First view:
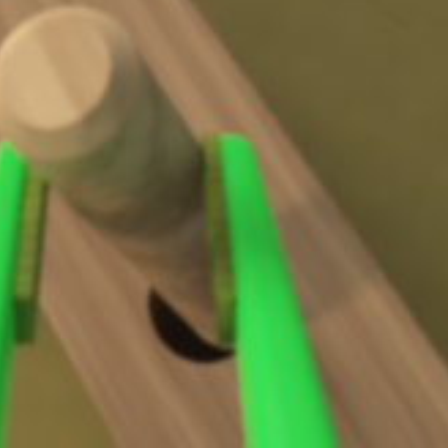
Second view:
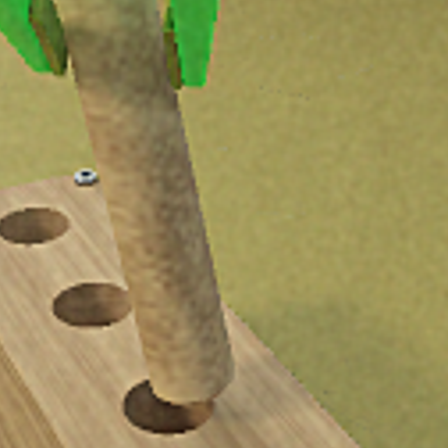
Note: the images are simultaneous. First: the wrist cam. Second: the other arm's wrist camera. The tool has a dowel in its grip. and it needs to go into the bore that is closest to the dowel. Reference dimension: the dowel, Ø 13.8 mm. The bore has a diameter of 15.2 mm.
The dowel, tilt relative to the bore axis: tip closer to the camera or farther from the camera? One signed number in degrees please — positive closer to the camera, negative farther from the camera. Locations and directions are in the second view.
5.5
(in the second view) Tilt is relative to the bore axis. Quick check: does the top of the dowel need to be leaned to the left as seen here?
No.
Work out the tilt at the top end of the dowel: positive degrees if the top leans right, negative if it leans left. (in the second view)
-11.1°
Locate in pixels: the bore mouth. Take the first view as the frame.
(204, 303)
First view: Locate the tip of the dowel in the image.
(237, 296)
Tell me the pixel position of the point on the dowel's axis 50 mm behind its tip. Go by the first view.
(140, 177)
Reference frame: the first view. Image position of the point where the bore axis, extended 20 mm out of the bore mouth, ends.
(201, 275)
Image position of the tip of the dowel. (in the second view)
(196, 388)
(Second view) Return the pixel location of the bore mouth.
(168, 404)
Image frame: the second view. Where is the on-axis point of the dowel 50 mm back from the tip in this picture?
(128, 97)
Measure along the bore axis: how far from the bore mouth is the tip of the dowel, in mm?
3.3 mm
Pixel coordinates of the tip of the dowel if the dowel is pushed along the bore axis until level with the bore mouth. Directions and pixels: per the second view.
(196, 404)
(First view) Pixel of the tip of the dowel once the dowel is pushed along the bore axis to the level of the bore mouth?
(237, 300)
